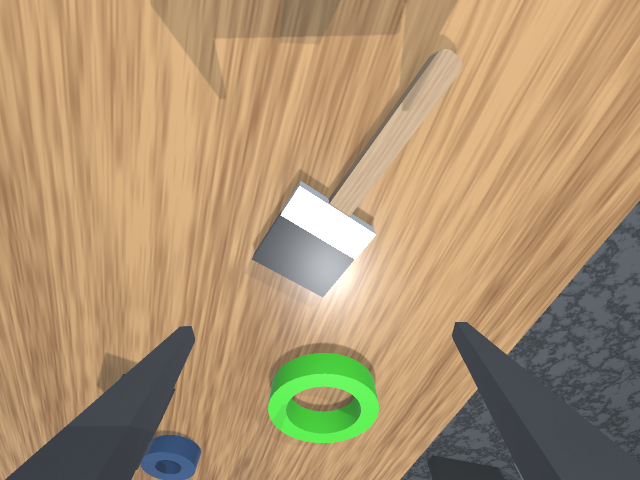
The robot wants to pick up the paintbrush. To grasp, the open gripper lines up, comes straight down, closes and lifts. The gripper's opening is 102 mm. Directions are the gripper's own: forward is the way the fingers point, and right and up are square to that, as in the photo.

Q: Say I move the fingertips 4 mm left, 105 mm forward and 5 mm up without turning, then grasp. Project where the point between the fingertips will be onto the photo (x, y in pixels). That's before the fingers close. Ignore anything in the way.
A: (316, 216)

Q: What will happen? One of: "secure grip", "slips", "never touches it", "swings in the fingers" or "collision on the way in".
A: never touches it

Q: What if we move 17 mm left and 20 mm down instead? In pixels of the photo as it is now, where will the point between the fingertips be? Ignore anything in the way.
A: (284, 366)

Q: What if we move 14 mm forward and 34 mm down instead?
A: (323, 361)

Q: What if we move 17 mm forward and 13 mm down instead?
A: (323, 325)
